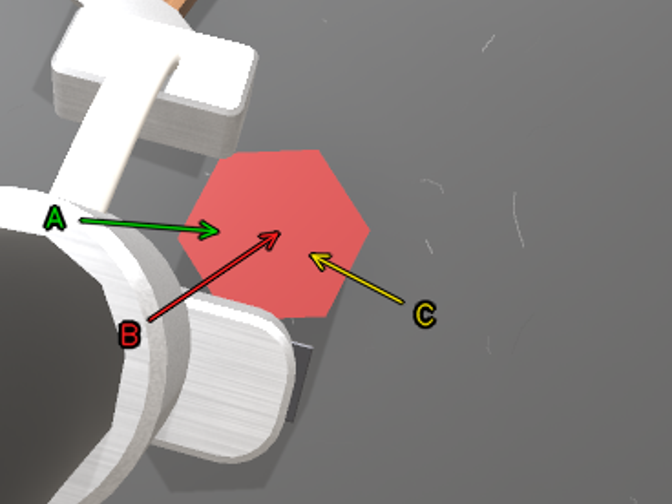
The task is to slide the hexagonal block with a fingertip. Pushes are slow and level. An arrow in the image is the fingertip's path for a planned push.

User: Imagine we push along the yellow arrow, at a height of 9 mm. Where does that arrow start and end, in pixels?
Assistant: From (401, 302) to (312, 255)

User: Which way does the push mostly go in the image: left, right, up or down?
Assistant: left

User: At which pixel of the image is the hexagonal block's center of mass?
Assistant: (273, 235)

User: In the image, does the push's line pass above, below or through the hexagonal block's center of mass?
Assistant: Through it

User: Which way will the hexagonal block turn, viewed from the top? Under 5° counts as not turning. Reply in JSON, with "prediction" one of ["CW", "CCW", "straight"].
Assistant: {"prediction": "straight"}
